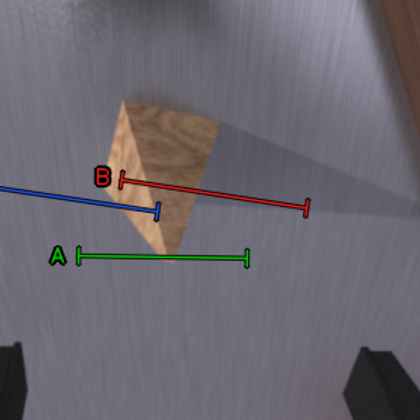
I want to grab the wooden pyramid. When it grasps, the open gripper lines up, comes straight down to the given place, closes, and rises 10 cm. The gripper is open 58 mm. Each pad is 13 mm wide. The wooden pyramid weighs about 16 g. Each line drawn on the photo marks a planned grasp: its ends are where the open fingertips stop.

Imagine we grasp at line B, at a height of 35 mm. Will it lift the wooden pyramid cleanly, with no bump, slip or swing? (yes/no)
yes
